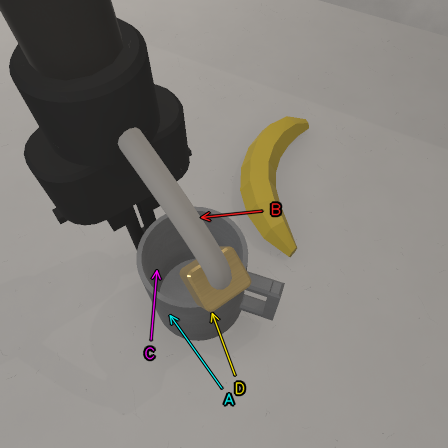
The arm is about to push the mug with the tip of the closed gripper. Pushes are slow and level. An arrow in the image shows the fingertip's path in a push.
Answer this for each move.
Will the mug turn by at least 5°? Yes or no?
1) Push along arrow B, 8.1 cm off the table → Yes
